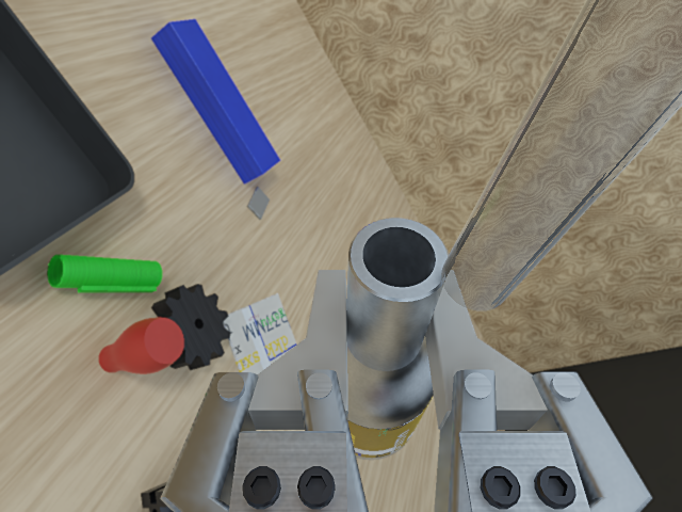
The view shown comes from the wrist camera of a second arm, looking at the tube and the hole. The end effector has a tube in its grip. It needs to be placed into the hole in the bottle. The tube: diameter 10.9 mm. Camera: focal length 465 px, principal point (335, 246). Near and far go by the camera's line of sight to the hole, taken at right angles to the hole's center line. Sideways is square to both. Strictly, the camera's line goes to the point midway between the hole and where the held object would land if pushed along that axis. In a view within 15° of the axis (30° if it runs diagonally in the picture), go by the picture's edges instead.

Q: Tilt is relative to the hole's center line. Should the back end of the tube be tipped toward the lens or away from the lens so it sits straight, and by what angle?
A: Away from the lens, 3.8°
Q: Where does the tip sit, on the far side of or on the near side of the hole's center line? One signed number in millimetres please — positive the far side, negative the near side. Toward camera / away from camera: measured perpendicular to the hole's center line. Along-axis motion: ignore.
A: -0.5
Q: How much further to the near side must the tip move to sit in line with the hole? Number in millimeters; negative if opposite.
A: -0.5
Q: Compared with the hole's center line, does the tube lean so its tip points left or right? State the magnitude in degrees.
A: 4.7° left
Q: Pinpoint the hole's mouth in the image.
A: (399, 255)
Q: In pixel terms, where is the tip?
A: (475, 279)
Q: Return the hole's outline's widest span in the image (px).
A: 73
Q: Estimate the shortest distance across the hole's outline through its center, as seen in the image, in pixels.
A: 59
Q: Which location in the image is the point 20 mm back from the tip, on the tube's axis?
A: (525, 207)
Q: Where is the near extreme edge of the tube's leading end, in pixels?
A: (467, 308)
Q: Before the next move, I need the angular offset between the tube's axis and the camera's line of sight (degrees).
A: 32.3
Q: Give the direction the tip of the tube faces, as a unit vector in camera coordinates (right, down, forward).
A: [-0.05, 0.50, 0.86]
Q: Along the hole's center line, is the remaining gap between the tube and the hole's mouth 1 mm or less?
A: yes
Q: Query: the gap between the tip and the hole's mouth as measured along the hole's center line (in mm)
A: 0.9
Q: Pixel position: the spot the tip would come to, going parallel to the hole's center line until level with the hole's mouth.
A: (473, 282)
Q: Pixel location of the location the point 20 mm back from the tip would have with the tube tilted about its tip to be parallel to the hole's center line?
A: (514, 196)
